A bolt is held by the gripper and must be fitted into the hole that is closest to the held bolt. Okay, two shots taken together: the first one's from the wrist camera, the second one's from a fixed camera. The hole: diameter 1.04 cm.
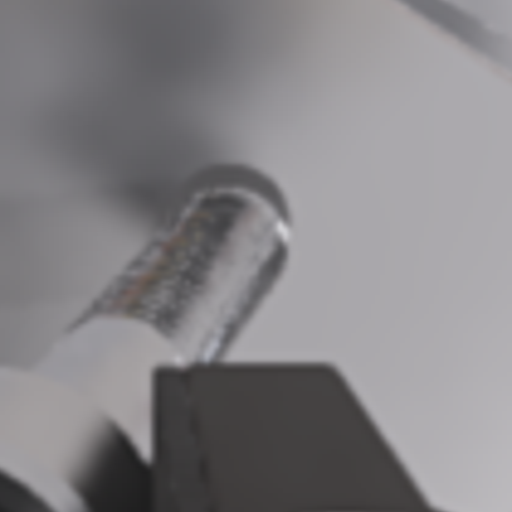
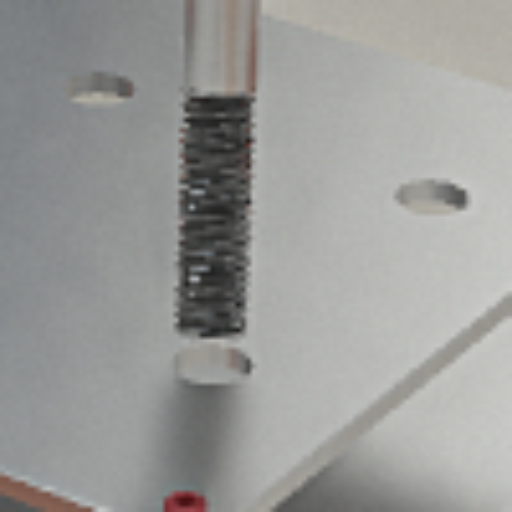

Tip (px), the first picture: [230, 243]
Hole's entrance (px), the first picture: [227, 223]
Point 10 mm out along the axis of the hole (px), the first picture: [239, 261]
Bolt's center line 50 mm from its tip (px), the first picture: [29, 493]
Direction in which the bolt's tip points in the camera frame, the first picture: [0.33, -0.38, 0.86]
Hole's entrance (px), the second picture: [212, 363]
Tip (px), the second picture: [210, 334]
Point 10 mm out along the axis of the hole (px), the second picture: [214, 296]
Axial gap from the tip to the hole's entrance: 0.0044 m
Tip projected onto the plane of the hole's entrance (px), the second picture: [209, 363]
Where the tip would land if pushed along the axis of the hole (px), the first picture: [225, 227]
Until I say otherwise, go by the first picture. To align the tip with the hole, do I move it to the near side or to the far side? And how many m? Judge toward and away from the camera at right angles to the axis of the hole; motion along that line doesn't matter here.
Near side, 0.0003 m
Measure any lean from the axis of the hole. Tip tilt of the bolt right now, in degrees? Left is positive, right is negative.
-18°
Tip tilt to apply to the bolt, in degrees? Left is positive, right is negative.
+18°
